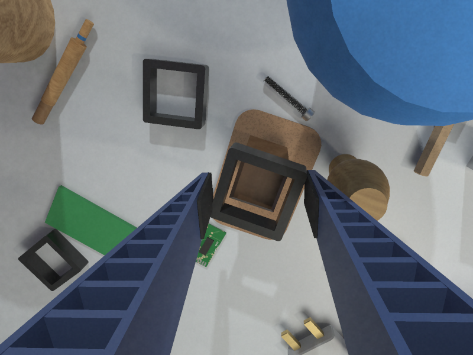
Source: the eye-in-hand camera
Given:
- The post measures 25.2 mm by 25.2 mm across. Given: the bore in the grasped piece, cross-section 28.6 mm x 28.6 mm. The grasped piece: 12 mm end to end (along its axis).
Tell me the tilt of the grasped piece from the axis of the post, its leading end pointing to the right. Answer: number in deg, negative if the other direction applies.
3
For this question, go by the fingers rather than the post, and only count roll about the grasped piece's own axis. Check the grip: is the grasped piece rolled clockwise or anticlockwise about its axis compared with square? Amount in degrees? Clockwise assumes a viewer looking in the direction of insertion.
Clockwise, 19°
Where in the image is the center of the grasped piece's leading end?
[258, 187]
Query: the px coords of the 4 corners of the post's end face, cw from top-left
[245, 160], [284, 174], [270, 209], [233, 197]
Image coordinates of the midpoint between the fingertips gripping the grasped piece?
[258, 188]
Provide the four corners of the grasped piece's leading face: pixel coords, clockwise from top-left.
[233, 141], [307, 166], [281, 231], [213, 207]
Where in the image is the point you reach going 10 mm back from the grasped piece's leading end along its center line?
[256, 195]
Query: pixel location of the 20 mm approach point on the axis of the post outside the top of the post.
[256, 201]
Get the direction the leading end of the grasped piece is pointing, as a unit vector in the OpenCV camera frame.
[0.17, -0.34, 0.93]
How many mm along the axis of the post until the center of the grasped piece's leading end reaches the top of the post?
3.1 mm
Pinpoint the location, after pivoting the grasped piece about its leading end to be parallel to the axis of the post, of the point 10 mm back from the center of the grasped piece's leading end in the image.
[257, 195]
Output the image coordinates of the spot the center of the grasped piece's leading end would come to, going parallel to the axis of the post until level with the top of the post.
[258, 185]
